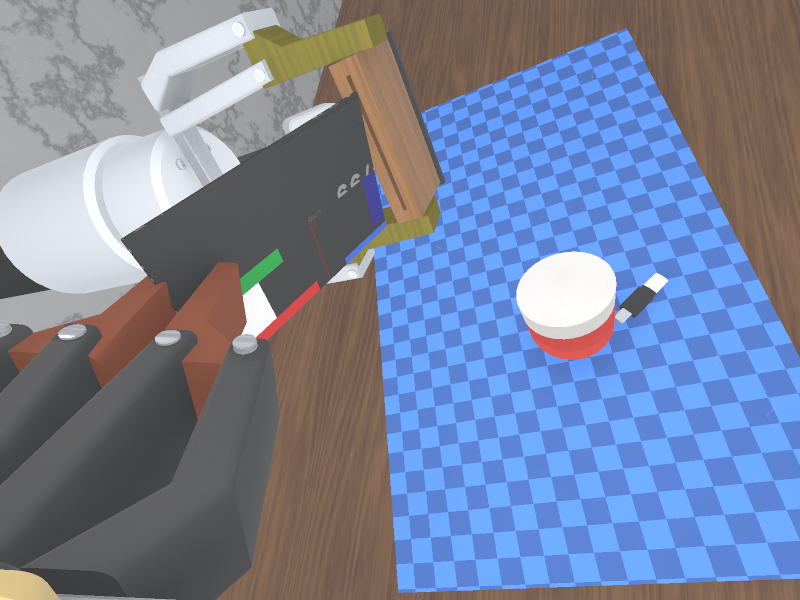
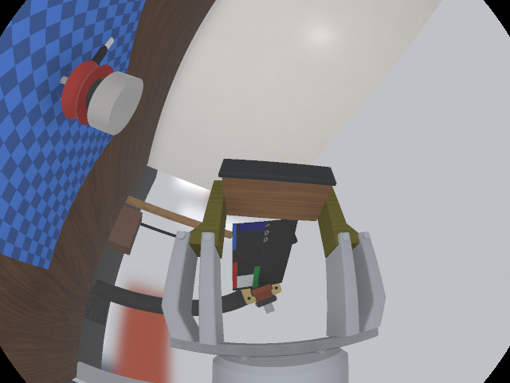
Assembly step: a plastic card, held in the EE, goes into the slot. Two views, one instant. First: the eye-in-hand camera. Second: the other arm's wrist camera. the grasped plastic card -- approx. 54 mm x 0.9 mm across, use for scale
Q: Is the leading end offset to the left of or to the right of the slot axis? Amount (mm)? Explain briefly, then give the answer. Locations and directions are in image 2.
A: Leading end at [267, 221], slot at [272, 212]
Gap along the axis ≈ 11.9 mm
Pushed straight in, it lands at [268, 211]
Its miss has a component of 3.9 px left
Scale that way ≈ 1.38 px/mm
Offset = 3.9 / 1.38 = 2.8 mm
Answer: Left, 2.8 mm
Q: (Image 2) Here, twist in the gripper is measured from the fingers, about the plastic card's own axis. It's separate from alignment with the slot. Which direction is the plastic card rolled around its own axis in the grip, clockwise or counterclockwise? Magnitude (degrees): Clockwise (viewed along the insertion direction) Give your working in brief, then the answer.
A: Across its leading end, its midline runs from [234, 223] to [296, 218]
Square in the fingers, that would run from [236, 228] to [292, 214]
So it's rolled about 14° counterclockwise
Answer: Counterclockwise, 14°
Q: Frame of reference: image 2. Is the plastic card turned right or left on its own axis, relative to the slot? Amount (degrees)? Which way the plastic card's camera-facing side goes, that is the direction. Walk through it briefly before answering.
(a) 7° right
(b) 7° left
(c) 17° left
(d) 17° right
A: Across its leading end, its midline runs from [234, 223] to [296, 218]
Matched to the slot, that would run from [234, 218] to [299, 223]
So it's rolled about 17° right
Answer: d
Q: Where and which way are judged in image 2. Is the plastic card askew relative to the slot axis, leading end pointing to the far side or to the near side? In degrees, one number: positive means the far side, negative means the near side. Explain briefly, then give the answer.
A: Leading end at [267, 221]
50 mm back along its center line: [261, 264]
If it were straight, that would be at [263, 250]
The difference has a component of 16.1 px to the near side
At about 0.93 px/mm, that's 16.1 / 0.93 = 17.3 mm
Its tail end leans asin(17.3 / 50) = 20° that way, so its leading end points to the far side
Answer: 20
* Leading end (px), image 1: [372, 166]
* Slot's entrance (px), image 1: [379, 148]
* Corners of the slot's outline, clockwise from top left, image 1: [347, 78], [350, 76], [406, 208], [403, 208]
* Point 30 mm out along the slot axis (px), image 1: [350, 179]
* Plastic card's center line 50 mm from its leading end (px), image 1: [277, 243]
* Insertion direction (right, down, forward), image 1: [0.29, -0.62, 0.73]
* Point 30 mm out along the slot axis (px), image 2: [268, 234]
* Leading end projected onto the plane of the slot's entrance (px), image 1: [382, 154]
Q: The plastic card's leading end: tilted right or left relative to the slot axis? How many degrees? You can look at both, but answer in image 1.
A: Right, 18°
